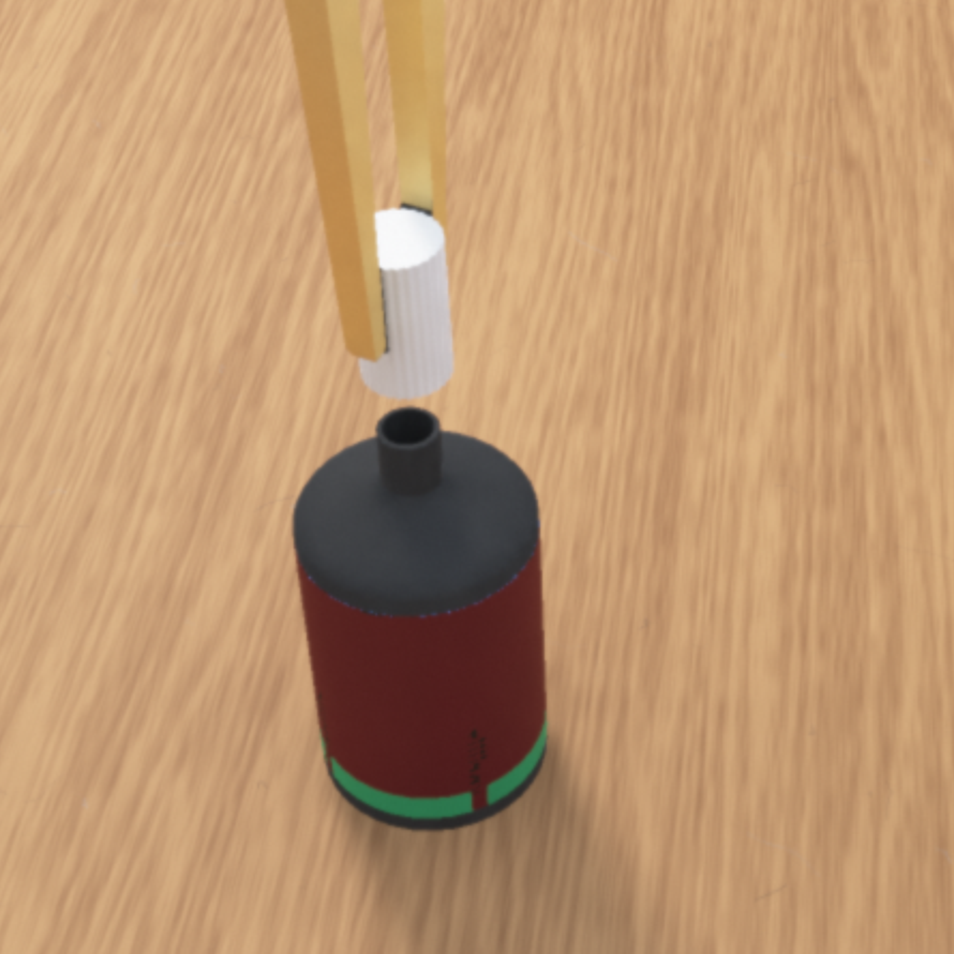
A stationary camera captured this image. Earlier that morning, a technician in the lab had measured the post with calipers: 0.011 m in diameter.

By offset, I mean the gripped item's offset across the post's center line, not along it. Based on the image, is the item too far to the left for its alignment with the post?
No

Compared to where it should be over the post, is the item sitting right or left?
right
